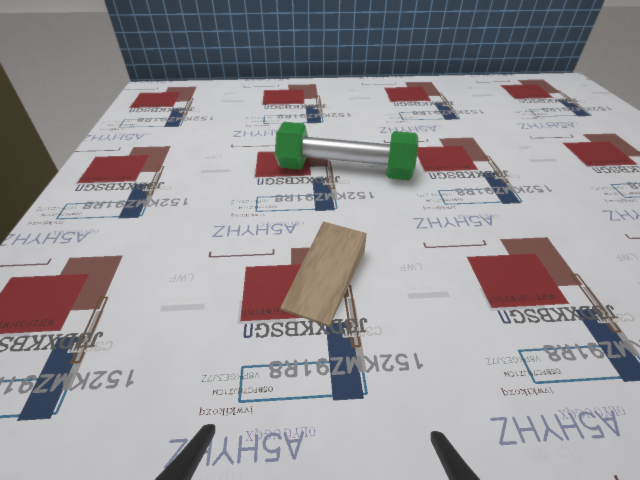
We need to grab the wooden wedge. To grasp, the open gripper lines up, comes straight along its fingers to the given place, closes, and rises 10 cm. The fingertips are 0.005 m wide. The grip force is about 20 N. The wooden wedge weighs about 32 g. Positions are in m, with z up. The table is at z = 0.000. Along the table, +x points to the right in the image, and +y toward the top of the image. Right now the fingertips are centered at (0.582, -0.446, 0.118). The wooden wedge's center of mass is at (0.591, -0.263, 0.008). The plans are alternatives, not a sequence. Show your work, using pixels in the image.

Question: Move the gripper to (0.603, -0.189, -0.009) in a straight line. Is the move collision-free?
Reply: Path of the gripper's tip: (322, 432) to (340, 224)
Height above the table: 0.118 m to -0.009 m
After 0.265 m, a finger hits the table at (301, 230).
Answer: No.

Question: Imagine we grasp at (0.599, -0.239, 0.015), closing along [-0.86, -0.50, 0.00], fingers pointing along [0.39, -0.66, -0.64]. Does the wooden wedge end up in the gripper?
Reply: Open fingertips: (304, 253) and (371, 226)
Their height above the table: 0.015 m
Way in: clear.
The fingers overlap it by 0.017 m from their tips.
They meet a corner or a slope.
That's too steep for friction to hold.
Answer: No

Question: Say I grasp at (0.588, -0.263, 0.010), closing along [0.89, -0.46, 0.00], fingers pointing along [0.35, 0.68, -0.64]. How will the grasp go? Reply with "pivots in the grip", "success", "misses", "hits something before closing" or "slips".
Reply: Open fingertips: (291, 248) and (364, 276)
Their height above the table: 0.010 m
Way in: clear.
The fingers overlap it by 0.010 m from their tips.
Width at the pads: 0.042 m
Once gripped, the pads press on it head-on.
Weight: about 32 g
Center of mass: (330, 263)
The pads can hold that.
Answer: success

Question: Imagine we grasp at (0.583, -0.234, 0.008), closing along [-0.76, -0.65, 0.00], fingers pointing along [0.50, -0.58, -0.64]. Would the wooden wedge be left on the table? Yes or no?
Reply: Open fingertips: (290, 259) and (348, 225)
Their height above the table: 0.008 m
Way in: clear.
The fingers overlap it by 0.009 m from their tips.
They meet a corner or a slope.
That's too steep for friction to hold.
Answer: Yes

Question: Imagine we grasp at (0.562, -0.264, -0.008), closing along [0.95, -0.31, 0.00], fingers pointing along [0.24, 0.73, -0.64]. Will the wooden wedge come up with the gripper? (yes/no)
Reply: Open fingertips: (261, 267) and (335, 286)
Their height above the table: -0.008 m
Way in: a finger hits the wooden wedge at (330, 293).
Answer: no

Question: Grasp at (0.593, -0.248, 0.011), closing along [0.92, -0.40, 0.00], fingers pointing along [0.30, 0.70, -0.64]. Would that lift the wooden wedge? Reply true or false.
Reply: Open fingertips: (296, 238) and (370, 260)
Their height above the table: 0.011 m
Way in: clear.
The fingers overlap it by 0.013 m from their tips.
Width at the pads: 0.042 m
Once gripped, the pads press on it head-on.
Weight: about 32 g
Center of mass: (330, 263)
The pads can hold that.
Answer: true
